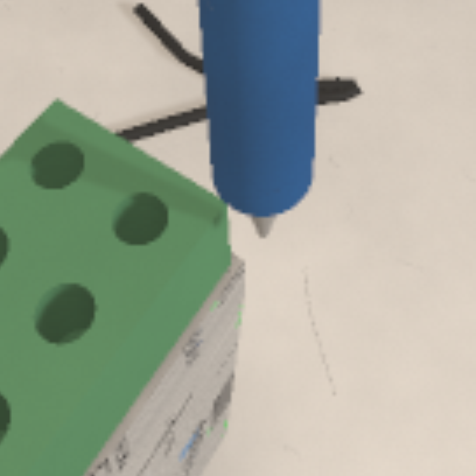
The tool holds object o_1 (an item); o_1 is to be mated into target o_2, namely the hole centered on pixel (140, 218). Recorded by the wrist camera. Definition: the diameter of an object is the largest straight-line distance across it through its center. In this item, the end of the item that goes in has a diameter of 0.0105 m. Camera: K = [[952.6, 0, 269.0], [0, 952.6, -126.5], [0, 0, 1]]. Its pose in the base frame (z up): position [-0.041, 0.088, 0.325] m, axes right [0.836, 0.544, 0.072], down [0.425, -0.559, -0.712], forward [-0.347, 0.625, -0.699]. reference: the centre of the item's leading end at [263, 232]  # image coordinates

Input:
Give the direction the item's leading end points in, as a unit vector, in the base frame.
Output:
[0.11, -0.03, -0.99]
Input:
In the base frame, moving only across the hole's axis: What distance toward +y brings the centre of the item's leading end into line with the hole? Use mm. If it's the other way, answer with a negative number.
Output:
-10.5
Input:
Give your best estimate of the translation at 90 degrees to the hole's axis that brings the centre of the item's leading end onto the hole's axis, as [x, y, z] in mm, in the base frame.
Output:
[-21.8, -10.5, -2.0]
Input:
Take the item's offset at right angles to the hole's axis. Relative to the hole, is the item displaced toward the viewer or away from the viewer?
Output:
Toward the viewer
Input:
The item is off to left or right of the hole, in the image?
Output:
Right
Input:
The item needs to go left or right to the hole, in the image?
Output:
Left
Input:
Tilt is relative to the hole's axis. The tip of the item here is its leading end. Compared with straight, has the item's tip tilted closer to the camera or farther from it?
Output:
Closer to the camera.
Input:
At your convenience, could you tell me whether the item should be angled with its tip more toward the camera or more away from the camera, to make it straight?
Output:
Away
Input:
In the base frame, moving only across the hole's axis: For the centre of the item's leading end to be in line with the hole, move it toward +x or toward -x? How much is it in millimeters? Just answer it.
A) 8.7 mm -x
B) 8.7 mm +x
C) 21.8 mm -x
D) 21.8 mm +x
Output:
C
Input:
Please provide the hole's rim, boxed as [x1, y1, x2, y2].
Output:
[111, 193, 168, 245]
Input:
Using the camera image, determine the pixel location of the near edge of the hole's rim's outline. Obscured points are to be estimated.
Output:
[141, 245]
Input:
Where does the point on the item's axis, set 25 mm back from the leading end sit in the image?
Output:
[262, 157]
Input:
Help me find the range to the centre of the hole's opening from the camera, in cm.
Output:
19.9 cm
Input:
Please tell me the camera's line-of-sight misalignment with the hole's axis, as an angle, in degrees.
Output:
29.4 degrees
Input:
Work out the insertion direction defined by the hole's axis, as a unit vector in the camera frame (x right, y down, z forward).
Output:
[0.01, 0.75, 0.66]
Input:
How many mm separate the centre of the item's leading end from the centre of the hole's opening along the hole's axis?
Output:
0.2 mm
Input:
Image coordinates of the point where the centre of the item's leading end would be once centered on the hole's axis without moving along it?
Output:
[140, 218]
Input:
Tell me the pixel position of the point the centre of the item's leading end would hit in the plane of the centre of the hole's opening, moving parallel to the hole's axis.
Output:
[263, 233]
